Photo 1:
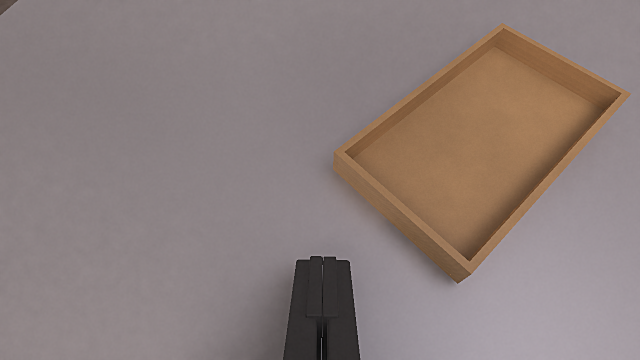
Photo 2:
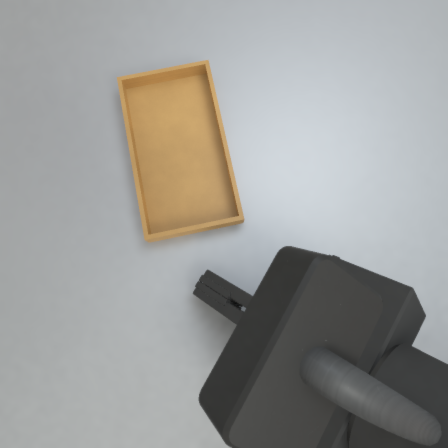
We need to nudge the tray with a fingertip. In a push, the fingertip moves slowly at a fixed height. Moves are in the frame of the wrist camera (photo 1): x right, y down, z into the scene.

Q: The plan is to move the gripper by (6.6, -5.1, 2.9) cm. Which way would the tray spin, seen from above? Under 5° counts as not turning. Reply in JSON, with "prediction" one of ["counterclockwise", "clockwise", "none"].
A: {"prediction": "none"}
